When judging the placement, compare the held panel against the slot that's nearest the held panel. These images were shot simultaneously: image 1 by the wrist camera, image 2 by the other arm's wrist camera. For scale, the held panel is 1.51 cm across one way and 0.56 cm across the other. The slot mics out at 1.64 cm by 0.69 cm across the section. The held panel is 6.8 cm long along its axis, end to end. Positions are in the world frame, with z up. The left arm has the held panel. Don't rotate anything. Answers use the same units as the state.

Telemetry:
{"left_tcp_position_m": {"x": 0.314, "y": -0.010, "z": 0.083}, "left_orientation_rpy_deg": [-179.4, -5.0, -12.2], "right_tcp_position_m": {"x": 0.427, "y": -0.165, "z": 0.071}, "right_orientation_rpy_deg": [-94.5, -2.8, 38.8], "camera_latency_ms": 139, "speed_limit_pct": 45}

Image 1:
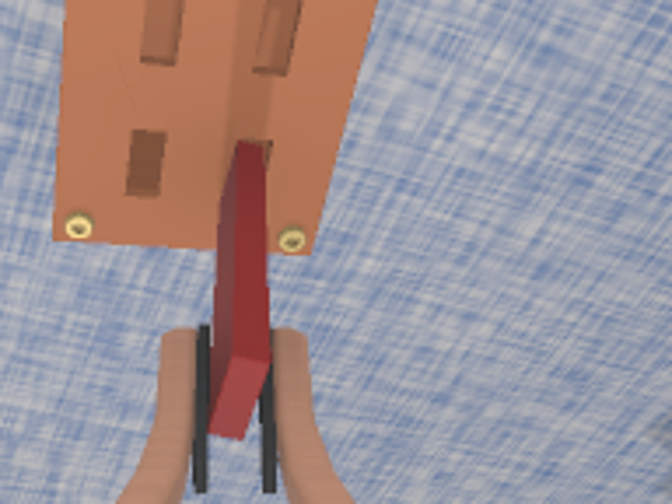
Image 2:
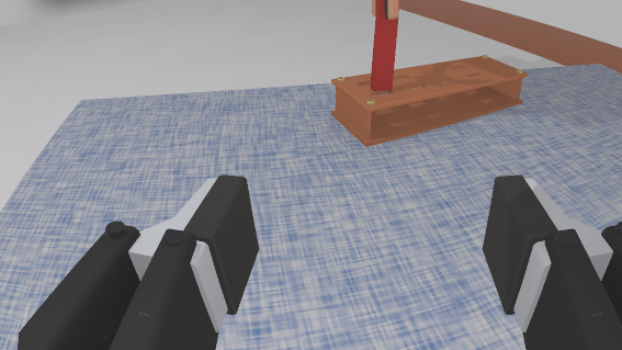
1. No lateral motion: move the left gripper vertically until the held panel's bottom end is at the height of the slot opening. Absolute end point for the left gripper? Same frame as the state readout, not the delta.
{"x": 0.314, "y": -0.010, "z": 0.081}
